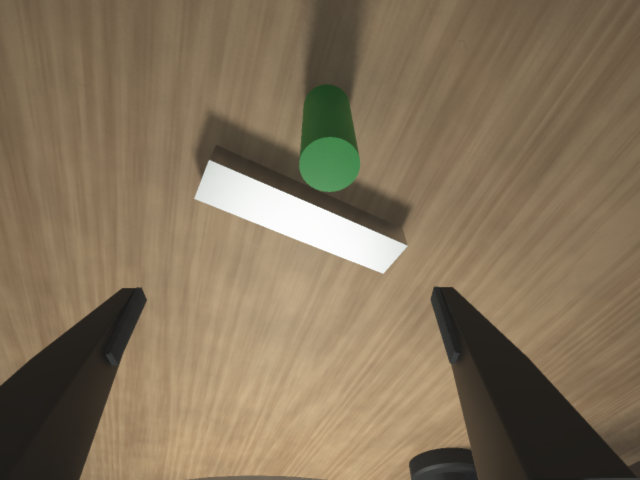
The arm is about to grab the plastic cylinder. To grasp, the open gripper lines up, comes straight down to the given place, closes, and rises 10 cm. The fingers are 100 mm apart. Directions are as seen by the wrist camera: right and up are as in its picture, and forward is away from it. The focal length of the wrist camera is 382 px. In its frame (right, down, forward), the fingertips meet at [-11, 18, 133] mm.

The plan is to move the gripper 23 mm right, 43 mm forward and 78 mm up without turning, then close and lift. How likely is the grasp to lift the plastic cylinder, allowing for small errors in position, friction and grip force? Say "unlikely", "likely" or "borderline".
likely

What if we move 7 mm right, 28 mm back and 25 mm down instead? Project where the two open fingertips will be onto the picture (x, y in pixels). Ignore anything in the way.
[124, 399] and [487, 398]

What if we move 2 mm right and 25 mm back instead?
[109, 305] and [463, 304]

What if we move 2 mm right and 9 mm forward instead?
[159, 289] and [428, 289]

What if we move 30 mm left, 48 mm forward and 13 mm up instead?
[127, 252] and [338, 251]

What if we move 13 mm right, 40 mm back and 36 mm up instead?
[123, 167] and [531, 167]

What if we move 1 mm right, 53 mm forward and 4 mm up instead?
[196, 270] and [402, 269]

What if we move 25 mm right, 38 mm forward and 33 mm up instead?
[240, 206] and [462, 206]
